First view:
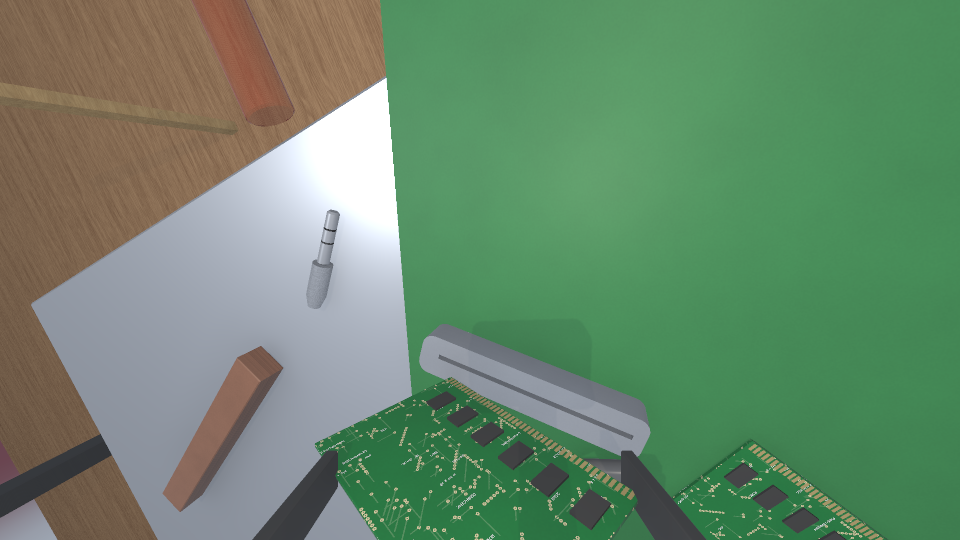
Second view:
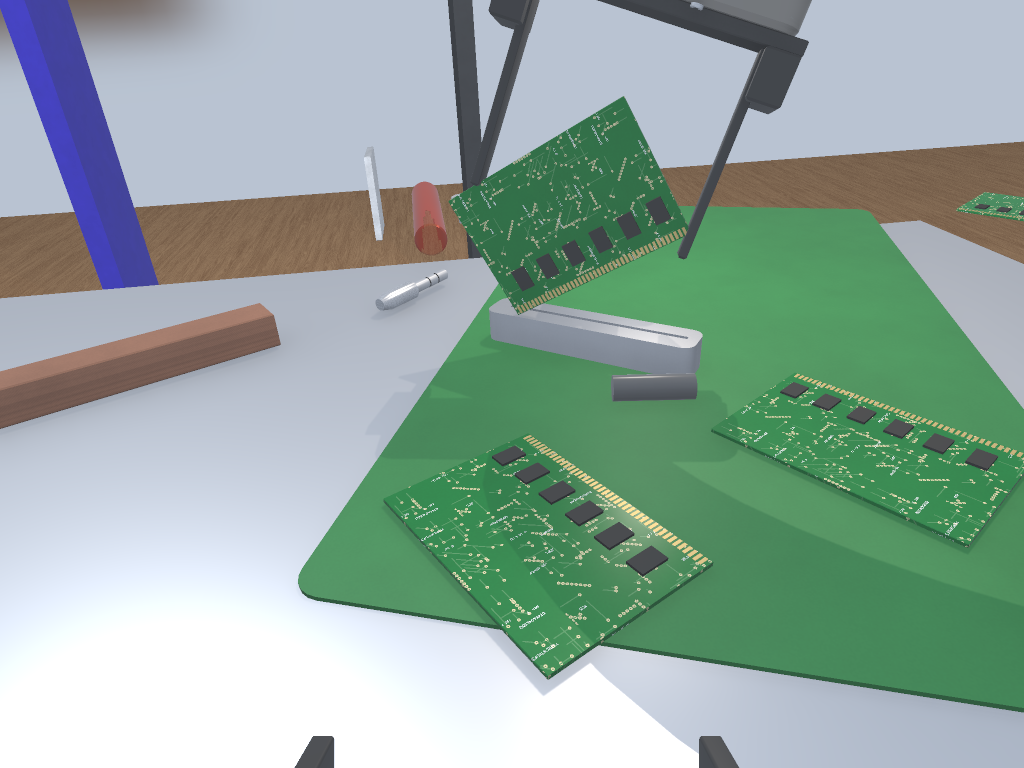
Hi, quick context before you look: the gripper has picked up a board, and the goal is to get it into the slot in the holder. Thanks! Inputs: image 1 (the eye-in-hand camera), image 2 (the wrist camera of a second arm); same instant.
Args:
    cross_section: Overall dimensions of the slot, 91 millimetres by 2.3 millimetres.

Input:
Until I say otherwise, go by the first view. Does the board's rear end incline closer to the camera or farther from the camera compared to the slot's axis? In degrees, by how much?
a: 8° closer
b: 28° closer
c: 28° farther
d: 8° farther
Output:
d

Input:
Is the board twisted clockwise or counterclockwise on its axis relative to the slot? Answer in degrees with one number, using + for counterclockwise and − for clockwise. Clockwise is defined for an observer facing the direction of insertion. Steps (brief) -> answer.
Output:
Across its leading end, its midline runs from (454, 379) to (633, 492)
Matched to the slot, that would run from (455, 359) to (625, 518)
So it's rolled about 15° counterclockwise
So: 15

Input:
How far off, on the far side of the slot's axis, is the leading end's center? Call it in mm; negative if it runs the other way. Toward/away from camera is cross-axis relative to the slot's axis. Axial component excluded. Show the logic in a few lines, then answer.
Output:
The first view: leading end at (524, 423), slot at (529, 394)
The second view: leading end at (599, 276), slot at (594, 320)
Let g be the gap along the axis, d the offset away from the first view's camera, and s the offset to the right in the first view
s ≈ 1.5 mm
In the first view it looks 10.9 mm out along the axis: 0.56 g + 0.83 d - 0.01 s = 10.9
In the second view it looks 20.5 mm out along the axis: 0.91 g - 0.38 d - 0.15 s = 20.5
Solving: g = 22.1 mm, d = -1.7 mm
So: -1.7
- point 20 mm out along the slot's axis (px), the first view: (520, 422)
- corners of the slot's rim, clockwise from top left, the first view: (442, 355), (629, 434), (627, 438), (441, 359)
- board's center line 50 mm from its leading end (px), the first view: (415, 503)
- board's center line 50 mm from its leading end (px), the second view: (545, 179)
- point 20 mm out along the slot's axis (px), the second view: (594, 281)
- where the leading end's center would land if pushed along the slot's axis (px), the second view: (598, 320)
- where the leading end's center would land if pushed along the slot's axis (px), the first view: (533, 392)
